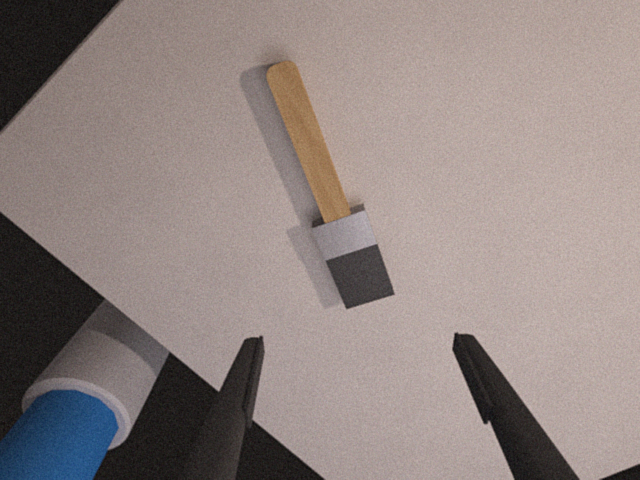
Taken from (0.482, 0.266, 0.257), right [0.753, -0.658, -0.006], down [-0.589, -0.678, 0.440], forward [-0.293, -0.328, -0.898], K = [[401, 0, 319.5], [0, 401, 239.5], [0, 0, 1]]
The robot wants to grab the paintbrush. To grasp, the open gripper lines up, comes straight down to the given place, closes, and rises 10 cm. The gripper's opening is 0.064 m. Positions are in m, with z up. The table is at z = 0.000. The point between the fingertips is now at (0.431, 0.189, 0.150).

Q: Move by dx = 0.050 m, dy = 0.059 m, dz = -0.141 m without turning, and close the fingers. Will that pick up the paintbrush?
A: No
